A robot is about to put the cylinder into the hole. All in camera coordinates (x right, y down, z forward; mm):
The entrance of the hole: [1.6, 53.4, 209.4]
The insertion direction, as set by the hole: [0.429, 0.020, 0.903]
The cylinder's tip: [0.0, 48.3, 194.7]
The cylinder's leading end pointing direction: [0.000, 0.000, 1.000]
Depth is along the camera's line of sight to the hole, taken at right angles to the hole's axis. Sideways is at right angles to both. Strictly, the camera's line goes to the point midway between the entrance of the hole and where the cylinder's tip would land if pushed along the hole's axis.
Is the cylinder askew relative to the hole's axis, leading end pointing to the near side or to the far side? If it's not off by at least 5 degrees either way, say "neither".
Far side

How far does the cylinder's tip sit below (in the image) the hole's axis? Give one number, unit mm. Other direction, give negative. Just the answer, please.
-1.9

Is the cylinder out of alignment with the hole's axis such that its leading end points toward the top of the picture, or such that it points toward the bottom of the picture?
Up

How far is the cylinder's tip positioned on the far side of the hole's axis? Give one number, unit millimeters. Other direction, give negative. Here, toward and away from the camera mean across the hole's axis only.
-6.5
